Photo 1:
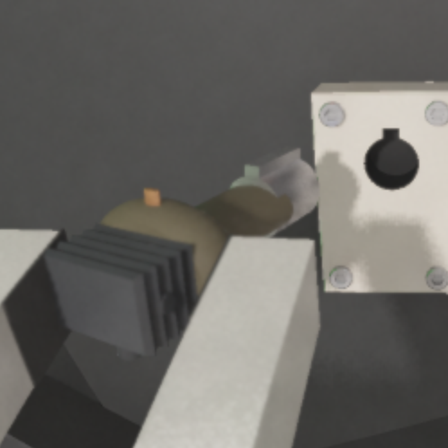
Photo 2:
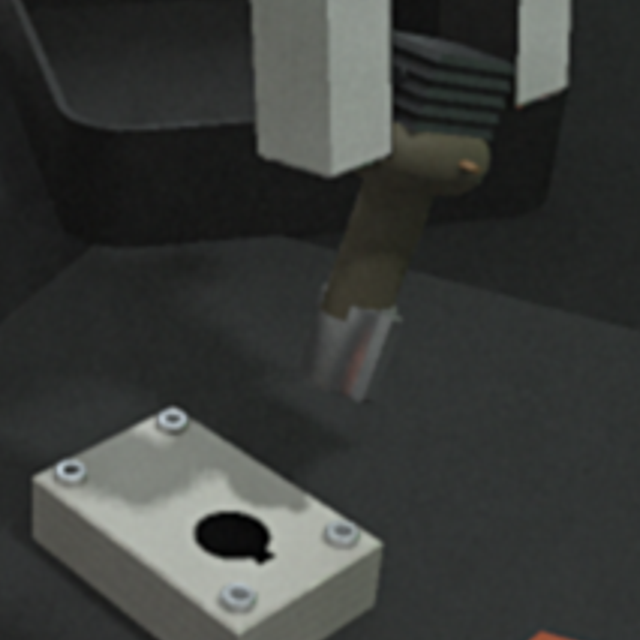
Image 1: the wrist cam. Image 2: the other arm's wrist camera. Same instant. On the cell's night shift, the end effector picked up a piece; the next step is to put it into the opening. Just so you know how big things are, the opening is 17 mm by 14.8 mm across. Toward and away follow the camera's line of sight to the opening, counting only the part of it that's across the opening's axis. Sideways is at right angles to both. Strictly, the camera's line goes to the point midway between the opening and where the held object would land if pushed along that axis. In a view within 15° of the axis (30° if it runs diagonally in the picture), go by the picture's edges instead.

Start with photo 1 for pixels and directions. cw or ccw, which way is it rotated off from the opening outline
cw

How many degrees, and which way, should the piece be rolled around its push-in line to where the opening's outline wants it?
2.8° counterclockwise.

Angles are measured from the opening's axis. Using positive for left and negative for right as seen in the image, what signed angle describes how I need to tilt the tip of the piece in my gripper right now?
17.4°

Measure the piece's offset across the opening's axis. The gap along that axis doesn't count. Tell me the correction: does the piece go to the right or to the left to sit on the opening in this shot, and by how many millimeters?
To the right, 19.3 millimeters

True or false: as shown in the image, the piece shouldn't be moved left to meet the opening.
True

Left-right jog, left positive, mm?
-19.3 mm
